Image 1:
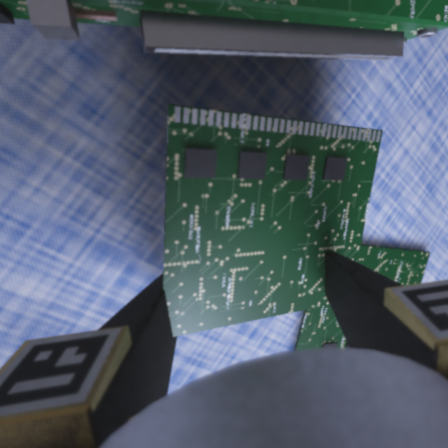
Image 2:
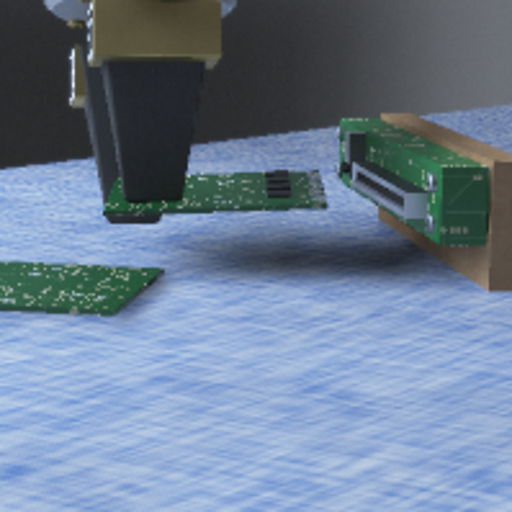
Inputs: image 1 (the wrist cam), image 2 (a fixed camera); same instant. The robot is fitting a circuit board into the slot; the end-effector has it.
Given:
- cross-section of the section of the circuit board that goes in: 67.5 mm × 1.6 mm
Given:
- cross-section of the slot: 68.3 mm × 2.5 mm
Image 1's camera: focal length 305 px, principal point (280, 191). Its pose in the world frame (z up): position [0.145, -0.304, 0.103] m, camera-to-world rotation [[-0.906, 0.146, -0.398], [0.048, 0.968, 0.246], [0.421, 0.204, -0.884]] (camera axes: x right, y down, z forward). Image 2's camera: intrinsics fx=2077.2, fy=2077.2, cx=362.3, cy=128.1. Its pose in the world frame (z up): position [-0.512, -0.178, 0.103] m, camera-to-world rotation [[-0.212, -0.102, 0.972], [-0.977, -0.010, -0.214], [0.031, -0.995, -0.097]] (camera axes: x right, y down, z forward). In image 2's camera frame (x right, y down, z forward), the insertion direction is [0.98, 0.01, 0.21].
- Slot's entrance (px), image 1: (291, 55)
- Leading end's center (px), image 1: (293, 119)
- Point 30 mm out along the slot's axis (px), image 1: (295, 164)
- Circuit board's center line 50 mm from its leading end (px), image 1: (273, 276)
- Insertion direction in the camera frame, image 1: [-0.05, -0.97, -0.25]
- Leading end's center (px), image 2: (323, 188)
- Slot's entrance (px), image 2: (377, 188)
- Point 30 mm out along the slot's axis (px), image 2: (281, 188)
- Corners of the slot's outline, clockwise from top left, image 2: (354, 171), (403, 199), (402, 208), (354, 179)
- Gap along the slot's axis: 17.0 mm
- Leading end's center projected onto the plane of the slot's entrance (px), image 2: (377, 188)
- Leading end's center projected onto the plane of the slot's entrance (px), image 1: (291, 55)
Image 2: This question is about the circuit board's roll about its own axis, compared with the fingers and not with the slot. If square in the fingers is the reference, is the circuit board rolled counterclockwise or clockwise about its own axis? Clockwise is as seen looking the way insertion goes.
Clockwise
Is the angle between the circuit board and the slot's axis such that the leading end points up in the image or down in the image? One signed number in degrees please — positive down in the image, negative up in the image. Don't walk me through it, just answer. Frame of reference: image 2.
-2
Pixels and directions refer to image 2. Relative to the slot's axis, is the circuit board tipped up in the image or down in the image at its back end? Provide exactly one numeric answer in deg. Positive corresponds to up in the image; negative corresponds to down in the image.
-2
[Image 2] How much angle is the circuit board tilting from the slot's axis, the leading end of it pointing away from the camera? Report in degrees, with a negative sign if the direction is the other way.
-9
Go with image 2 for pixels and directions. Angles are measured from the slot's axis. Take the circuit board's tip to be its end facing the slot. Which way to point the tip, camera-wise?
Away from the camera.
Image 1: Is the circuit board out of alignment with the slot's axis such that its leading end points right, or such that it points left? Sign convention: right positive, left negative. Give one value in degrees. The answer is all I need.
9
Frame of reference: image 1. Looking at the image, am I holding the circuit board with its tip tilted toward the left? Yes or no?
No
